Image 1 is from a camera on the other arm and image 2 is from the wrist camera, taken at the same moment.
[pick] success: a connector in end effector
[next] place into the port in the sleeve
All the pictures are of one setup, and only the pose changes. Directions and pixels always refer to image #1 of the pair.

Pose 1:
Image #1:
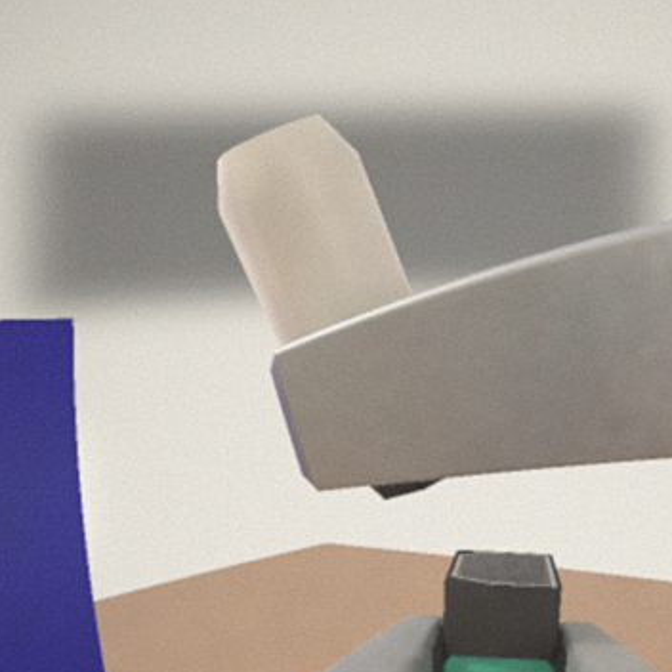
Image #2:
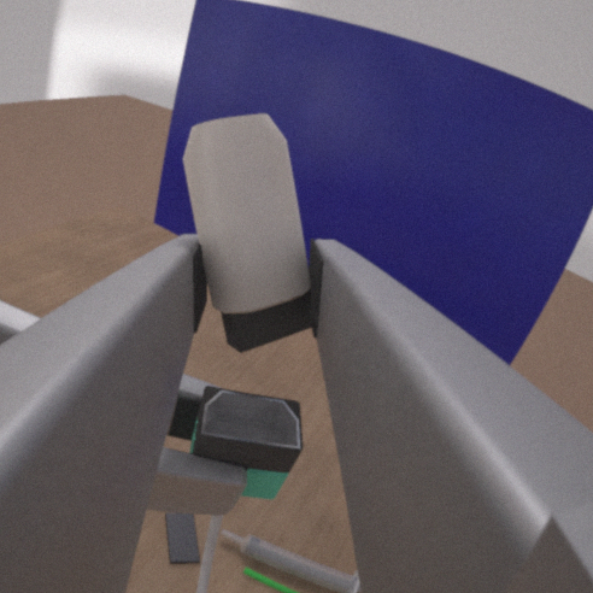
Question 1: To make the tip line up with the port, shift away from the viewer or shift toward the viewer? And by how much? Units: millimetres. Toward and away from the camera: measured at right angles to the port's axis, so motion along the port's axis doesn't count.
1.3 mm toward
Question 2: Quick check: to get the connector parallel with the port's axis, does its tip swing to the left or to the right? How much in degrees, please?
21 degrees left
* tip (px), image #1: (405, 465)
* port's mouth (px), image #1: (503, 566)

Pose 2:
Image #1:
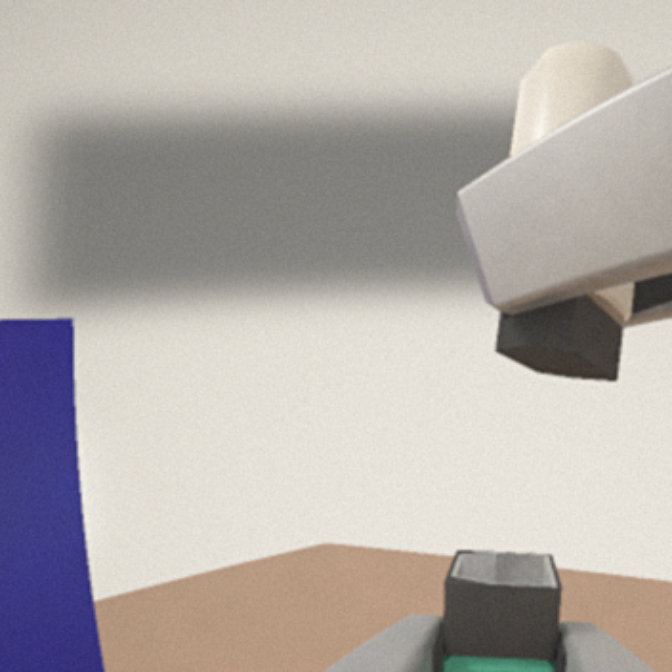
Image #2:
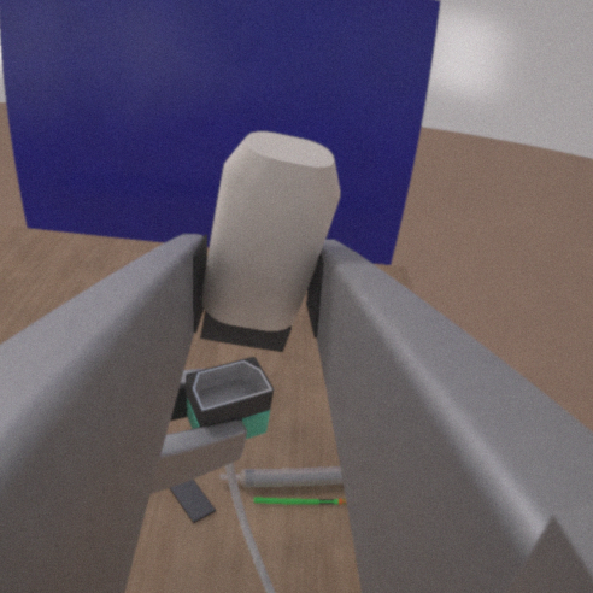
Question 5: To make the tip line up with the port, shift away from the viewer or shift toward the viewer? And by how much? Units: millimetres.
0.4 mm toward
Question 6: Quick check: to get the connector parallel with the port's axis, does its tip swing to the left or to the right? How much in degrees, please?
5 degrees right
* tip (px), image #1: (555, 365)
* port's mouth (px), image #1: (503, 566)

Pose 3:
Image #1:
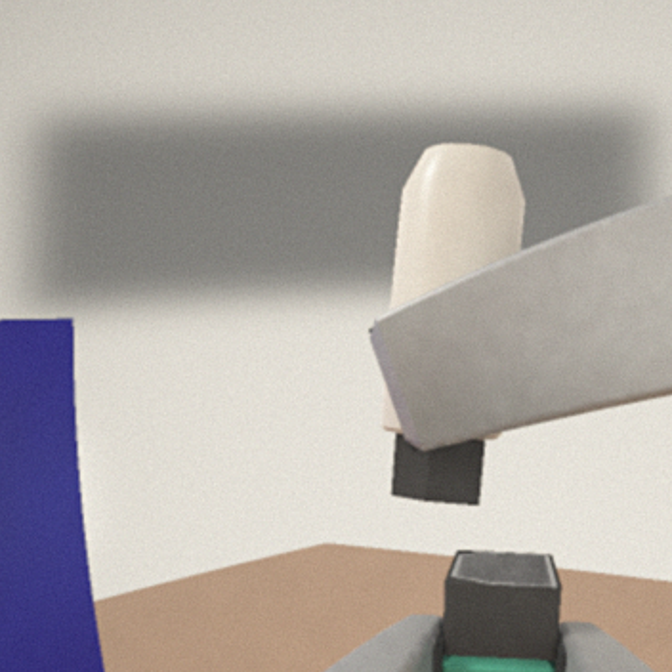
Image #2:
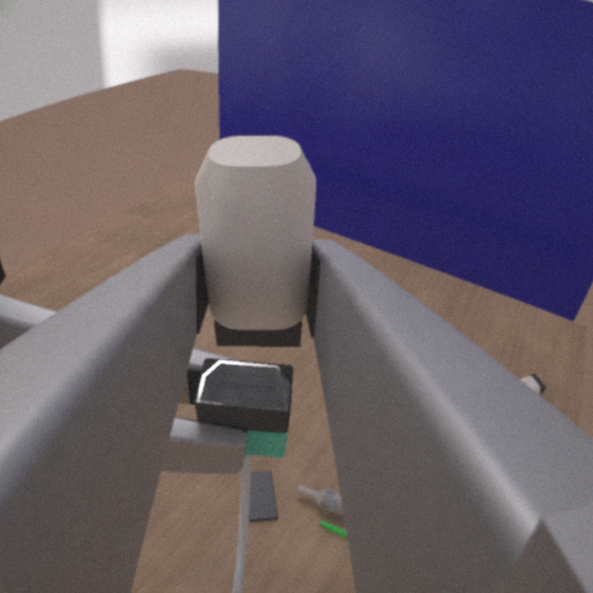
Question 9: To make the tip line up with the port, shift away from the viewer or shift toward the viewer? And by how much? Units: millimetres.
2.7 mm toward
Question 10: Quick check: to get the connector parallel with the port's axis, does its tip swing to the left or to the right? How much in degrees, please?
3 degrees right
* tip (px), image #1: (436, 492)
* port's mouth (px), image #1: (503, 566)

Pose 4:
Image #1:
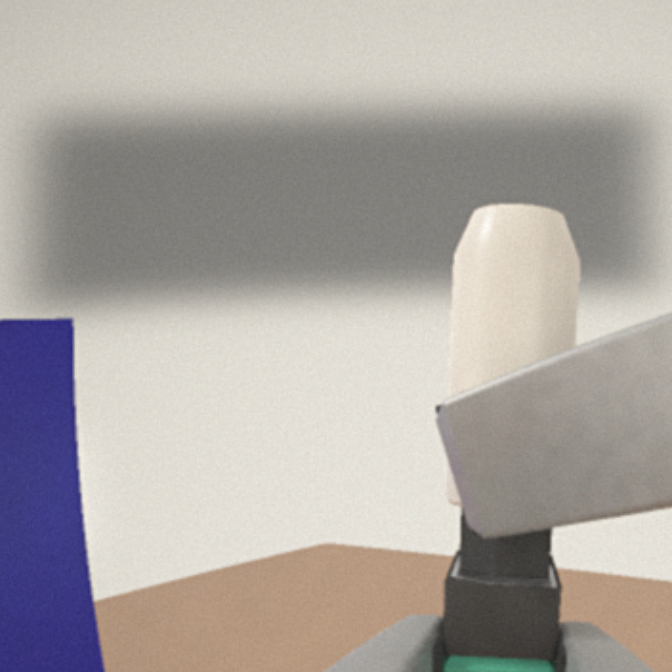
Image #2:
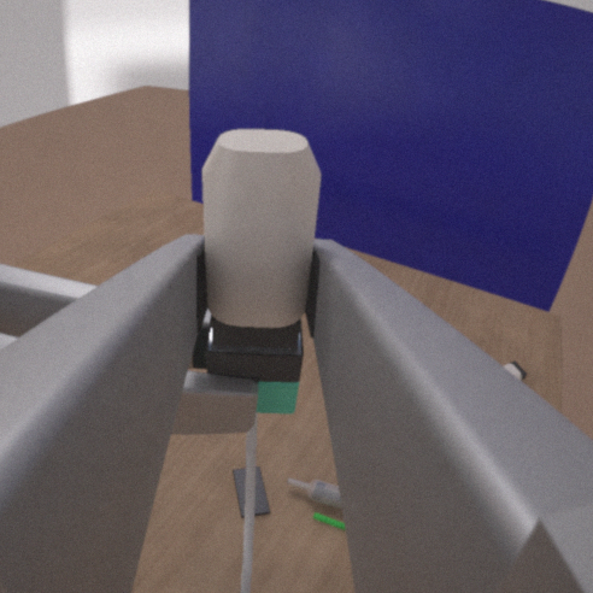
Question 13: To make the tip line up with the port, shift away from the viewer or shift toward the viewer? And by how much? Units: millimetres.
0.0 mm
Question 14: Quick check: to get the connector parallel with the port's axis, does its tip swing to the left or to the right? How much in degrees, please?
0 degrees
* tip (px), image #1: (504, 561)
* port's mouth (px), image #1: (503, 566)
